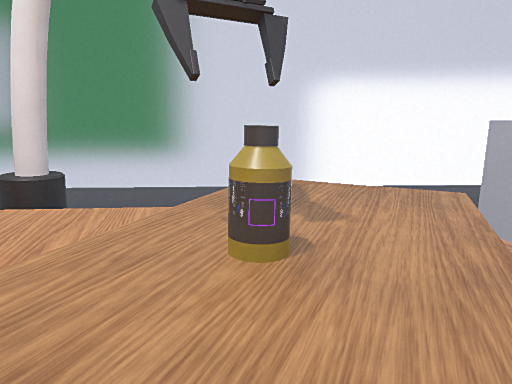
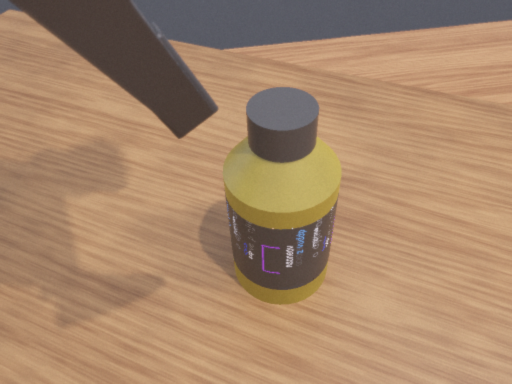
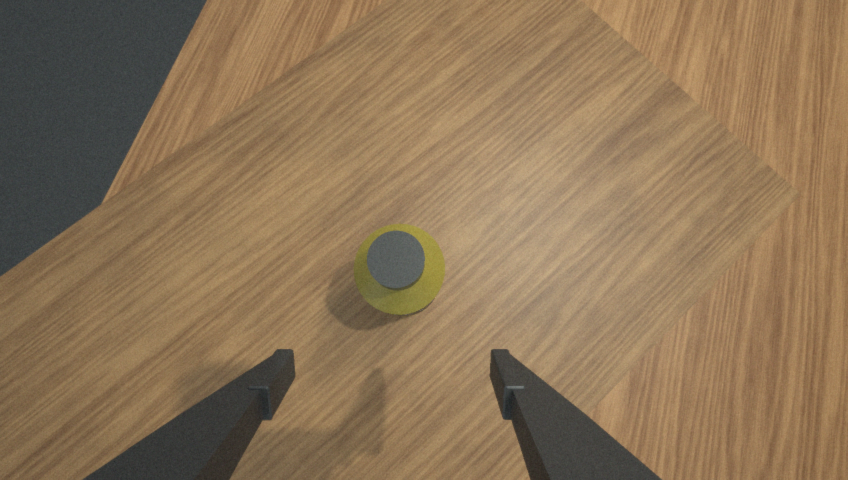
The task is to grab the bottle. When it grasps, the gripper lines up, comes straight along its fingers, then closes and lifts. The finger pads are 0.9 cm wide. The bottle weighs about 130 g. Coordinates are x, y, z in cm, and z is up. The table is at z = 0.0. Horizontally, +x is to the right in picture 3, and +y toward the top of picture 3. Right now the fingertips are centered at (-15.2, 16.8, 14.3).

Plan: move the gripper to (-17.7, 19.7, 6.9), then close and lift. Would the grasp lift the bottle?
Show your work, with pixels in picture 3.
Open fingertips: (298, 296) and (421, 296)
Their height above the table: 6.9 cm
Way in: a finger hits the bottle at (423, 294).
Answer: No.
